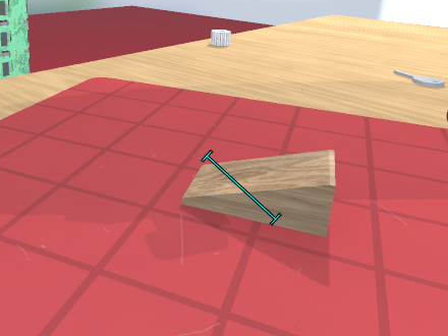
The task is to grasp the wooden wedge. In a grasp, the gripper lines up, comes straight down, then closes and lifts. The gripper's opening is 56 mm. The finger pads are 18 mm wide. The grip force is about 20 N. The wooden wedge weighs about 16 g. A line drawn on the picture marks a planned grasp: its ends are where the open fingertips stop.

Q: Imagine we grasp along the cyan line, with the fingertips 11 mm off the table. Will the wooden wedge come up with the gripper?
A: No
